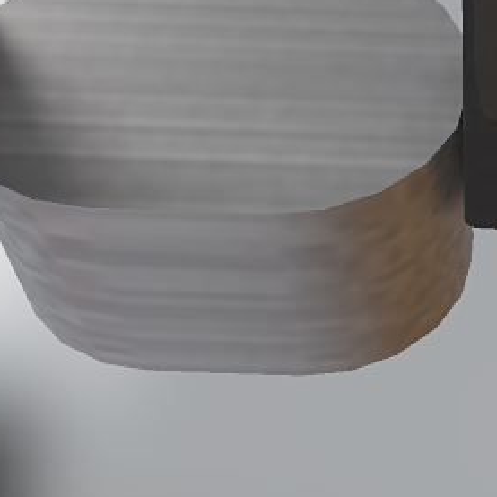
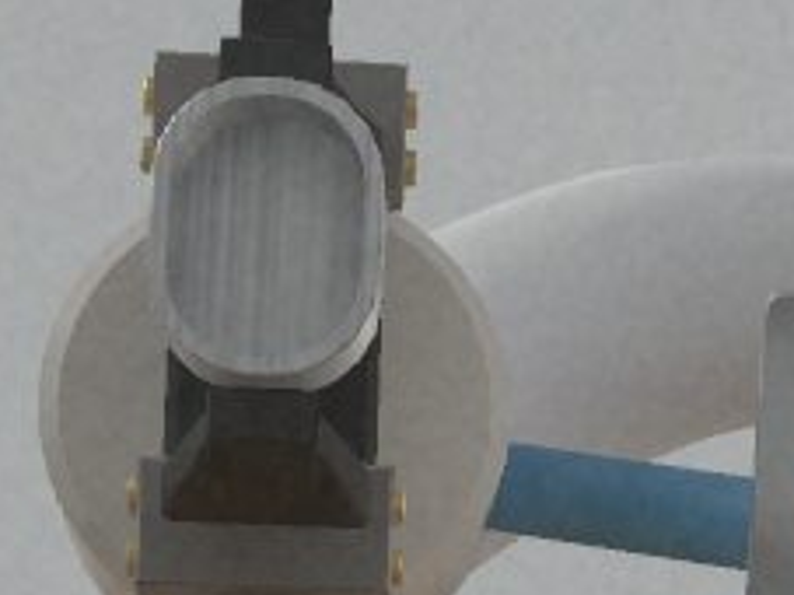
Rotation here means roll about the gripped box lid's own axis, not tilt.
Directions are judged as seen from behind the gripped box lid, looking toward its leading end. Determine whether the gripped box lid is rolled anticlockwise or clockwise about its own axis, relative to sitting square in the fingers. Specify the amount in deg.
1° anticlockwise
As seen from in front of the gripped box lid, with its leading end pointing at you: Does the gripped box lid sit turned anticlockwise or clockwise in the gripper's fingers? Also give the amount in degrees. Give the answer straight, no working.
1° clockwise
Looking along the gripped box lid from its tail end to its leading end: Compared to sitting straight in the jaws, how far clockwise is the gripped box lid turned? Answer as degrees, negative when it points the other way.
-1
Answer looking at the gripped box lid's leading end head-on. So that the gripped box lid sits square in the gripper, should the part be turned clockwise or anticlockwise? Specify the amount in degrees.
1° anticlockwise
